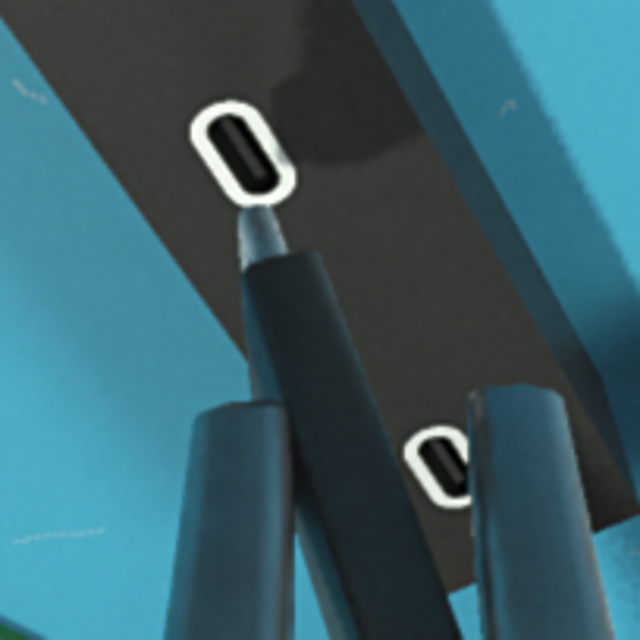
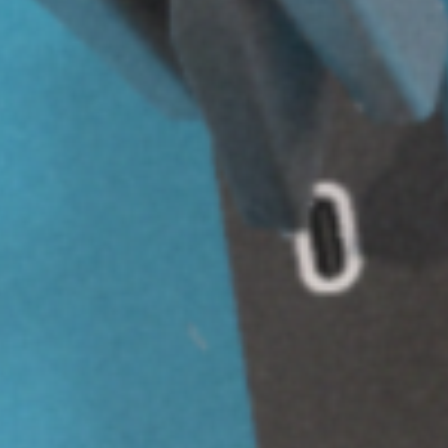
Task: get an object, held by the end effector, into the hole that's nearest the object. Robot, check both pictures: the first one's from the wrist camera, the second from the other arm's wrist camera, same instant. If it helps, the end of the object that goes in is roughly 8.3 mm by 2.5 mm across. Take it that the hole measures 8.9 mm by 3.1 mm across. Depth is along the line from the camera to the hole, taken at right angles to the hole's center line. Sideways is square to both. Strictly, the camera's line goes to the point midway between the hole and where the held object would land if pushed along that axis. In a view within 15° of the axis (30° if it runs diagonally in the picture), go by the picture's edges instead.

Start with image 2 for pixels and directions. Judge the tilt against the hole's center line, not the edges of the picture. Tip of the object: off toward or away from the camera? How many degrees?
Away, 6°

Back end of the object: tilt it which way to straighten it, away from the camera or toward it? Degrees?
Away from the camera, 6°

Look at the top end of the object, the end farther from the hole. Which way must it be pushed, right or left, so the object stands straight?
Left

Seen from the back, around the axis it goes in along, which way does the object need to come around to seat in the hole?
Counterclockwise

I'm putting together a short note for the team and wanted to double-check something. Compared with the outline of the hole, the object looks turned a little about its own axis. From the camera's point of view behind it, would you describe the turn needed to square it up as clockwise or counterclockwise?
Counterclockwise
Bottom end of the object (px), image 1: (256, 244)
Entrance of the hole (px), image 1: (243, 155)
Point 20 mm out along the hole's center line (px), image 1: (274, 365)
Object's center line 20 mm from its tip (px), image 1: (335, 471)
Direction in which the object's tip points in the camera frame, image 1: [-0.33, -0.54, 0.77]
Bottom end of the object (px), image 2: (300, 194)
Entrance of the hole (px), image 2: (326, 237)
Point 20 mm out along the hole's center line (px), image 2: (265, 137)
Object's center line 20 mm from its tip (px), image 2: (268, 92)
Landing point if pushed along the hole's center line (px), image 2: (326, 237)
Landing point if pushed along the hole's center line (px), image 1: (243, 155)

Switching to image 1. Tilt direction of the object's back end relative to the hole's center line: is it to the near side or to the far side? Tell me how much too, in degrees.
1 degree to the far side
